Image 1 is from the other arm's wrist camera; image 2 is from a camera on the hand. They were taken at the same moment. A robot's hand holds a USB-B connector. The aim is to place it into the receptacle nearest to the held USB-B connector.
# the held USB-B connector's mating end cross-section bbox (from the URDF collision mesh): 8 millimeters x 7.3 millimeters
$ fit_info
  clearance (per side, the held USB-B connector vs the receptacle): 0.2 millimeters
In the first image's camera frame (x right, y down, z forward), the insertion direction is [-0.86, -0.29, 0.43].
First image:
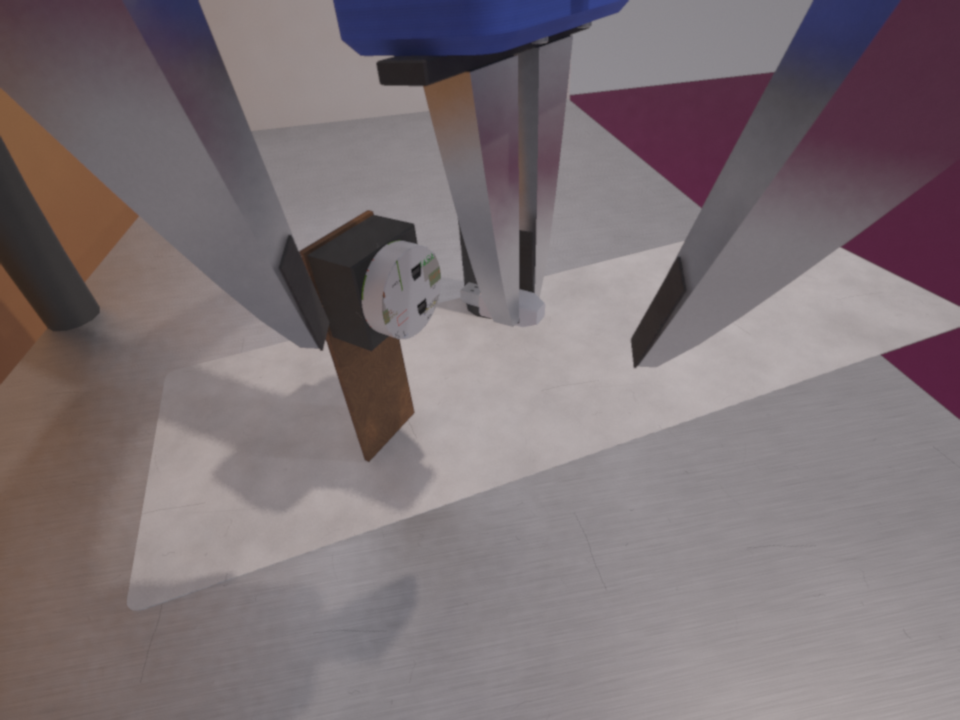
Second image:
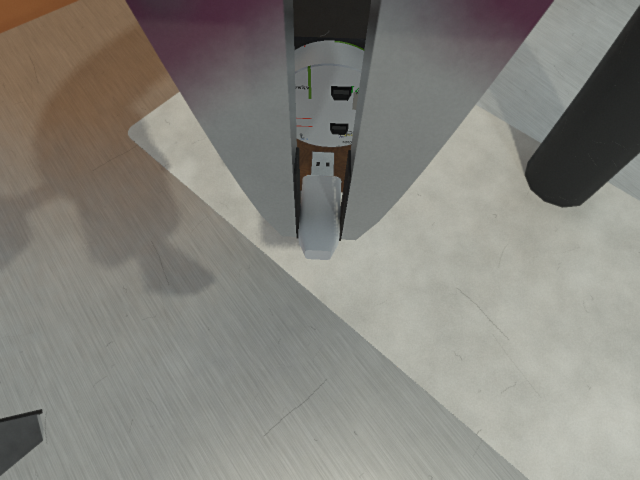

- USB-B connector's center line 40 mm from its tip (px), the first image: [540, 313]
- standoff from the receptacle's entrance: 33 mm
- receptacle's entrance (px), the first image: [416, 272]
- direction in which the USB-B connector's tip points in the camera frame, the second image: [0.05, -0.90, 0.43]
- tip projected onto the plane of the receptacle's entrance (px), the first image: [409, 277]
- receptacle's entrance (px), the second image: [341, 93]
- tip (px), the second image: [323, 157]
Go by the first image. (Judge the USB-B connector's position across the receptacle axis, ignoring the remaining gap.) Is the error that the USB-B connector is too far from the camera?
No
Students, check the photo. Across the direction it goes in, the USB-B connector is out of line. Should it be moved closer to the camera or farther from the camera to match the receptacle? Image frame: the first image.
Farther
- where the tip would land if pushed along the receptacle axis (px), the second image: [326, 92]
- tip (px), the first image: [464, 292]
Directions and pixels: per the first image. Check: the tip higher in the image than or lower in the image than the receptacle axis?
lower
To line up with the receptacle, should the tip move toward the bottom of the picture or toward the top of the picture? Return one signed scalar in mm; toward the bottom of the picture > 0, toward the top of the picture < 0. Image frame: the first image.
-3
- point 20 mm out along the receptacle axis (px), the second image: [339, 131]
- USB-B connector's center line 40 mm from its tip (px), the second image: [317, 254]
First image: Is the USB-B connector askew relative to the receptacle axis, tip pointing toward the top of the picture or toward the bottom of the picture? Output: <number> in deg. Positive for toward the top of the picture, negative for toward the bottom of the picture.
0
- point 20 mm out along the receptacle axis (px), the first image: [448, 280]
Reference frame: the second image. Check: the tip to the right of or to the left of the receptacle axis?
left
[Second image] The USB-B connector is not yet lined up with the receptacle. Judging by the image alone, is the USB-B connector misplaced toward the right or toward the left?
Toward the left
